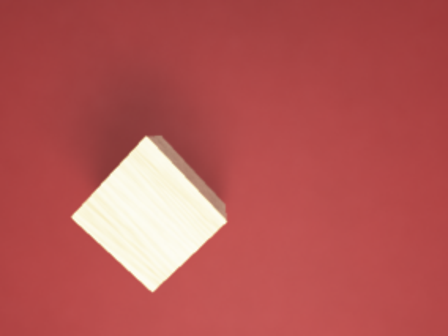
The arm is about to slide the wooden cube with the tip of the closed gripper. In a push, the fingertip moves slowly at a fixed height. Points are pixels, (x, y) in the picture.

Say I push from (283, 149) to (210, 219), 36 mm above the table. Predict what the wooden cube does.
It slides, and turns clockwise by about 25° (seen from above).
